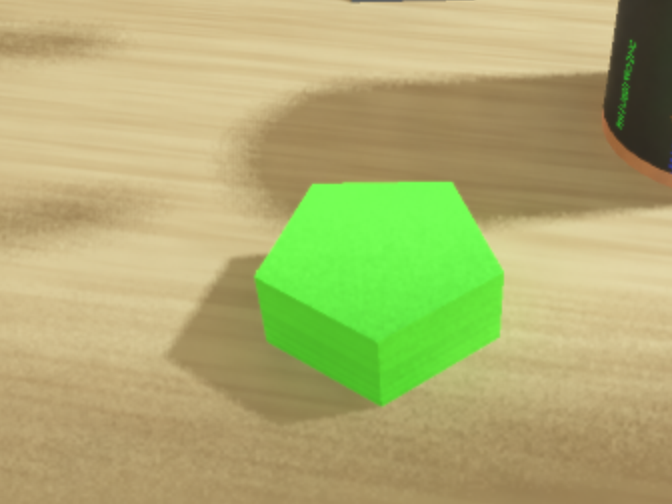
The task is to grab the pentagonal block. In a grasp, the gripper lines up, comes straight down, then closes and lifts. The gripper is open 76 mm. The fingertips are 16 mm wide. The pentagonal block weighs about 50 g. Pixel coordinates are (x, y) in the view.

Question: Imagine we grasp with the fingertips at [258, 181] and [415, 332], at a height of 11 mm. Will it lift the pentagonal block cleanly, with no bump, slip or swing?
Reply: No.
